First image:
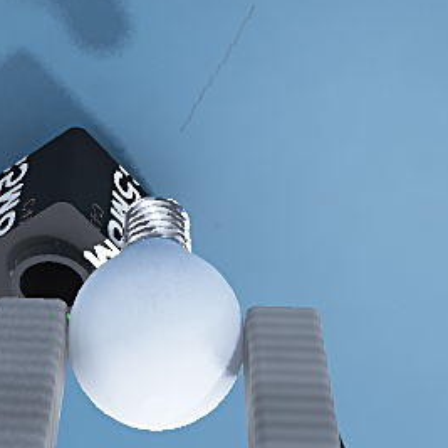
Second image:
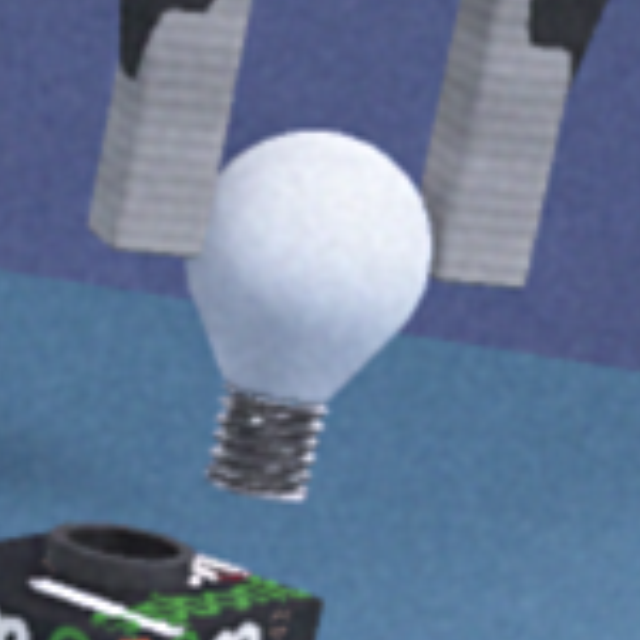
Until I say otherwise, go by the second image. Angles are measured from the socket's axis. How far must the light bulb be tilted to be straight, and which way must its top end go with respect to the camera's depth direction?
2.5 degrees, top end toward the camera
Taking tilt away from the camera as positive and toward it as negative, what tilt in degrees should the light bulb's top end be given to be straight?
-2.5°
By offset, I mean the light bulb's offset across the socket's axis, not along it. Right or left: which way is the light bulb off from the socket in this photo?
It's off to the right.
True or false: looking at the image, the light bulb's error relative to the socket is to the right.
True
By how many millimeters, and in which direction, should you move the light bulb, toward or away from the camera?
24.1 mm toward the camera
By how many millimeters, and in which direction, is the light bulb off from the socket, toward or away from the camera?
24.1 mm away from the camera
